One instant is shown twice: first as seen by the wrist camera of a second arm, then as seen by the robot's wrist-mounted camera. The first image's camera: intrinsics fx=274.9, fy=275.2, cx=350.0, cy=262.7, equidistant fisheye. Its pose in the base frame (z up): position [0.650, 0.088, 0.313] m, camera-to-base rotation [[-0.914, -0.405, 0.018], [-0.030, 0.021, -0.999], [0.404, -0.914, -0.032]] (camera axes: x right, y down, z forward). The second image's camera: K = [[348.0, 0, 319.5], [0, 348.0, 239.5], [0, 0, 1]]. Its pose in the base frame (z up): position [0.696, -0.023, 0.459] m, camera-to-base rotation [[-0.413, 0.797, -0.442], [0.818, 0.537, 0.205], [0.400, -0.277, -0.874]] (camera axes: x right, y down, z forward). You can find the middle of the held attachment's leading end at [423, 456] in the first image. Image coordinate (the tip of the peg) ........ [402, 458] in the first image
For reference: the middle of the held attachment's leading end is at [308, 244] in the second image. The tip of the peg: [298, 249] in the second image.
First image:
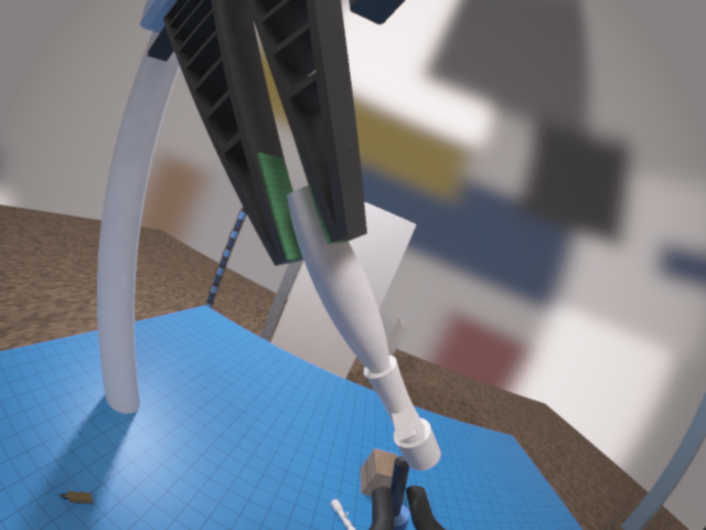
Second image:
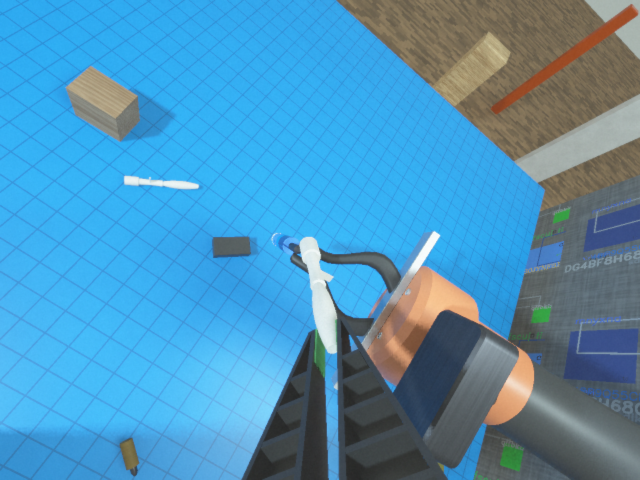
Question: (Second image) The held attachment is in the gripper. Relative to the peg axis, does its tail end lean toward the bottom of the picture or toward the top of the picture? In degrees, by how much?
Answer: down, 27 deg
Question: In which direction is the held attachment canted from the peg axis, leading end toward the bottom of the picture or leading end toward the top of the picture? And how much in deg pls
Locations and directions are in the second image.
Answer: up, 27 deg
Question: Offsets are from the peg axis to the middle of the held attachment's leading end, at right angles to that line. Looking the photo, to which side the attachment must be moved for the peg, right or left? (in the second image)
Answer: Left
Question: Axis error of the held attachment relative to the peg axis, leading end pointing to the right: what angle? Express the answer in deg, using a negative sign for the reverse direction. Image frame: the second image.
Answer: +2
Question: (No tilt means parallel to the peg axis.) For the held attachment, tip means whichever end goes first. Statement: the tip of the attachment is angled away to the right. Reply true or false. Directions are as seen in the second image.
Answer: true
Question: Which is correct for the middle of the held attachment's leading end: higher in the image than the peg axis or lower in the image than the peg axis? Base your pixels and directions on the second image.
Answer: higher
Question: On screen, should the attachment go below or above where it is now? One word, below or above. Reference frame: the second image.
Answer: below
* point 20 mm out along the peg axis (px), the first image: [409, 411]
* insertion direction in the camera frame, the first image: [-0.02, 1.00, 0.02]
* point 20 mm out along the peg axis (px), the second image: [303, 252]
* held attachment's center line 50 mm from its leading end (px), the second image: [320, 294]
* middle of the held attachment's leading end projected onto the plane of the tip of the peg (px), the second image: [307, 243]
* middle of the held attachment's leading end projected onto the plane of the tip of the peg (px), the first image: [422, 462]
